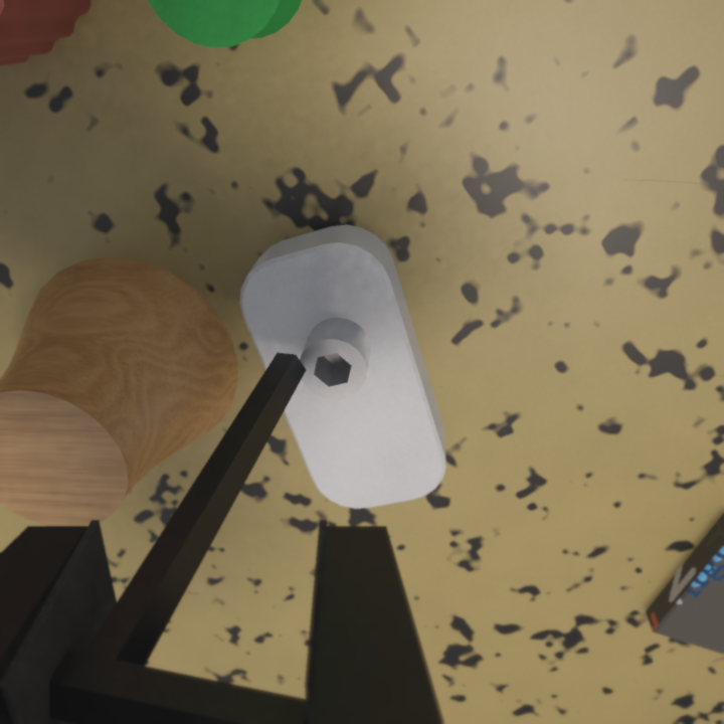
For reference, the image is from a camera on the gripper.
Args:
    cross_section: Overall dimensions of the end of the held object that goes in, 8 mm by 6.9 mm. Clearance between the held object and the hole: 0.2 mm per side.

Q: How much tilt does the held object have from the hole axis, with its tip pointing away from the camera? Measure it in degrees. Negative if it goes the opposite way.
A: -5
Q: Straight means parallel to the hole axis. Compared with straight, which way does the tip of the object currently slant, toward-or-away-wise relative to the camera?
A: Toward the camera
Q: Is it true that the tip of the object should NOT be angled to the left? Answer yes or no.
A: no
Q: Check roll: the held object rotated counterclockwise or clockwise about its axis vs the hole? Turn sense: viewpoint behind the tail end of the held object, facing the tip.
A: clockwise
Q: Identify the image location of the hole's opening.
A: (332, 370)
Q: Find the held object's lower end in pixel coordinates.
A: (288, 366)
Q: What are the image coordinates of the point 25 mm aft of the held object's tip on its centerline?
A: (244, 440)
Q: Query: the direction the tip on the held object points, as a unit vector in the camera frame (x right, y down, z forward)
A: [0.21, -0.51, 0.83]
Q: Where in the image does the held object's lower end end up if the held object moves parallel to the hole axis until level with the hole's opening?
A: (290, 361)
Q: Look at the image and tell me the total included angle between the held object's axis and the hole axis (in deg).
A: 8
